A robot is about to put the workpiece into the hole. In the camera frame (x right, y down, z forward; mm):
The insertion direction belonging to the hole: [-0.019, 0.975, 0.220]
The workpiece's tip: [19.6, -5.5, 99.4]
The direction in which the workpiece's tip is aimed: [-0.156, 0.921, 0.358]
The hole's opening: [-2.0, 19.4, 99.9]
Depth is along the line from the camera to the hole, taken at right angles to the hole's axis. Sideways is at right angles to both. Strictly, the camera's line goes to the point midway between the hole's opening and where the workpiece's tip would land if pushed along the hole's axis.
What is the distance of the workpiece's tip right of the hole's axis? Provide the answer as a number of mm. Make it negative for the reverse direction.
20.5

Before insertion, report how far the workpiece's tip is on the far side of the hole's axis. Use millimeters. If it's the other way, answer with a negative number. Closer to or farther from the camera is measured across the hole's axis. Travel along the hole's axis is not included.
7.0

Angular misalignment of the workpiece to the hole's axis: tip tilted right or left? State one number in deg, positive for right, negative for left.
-9

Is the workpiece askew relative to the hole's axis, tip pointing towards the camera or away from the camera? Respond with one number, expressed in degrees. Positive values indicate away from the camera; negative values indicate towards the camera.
8
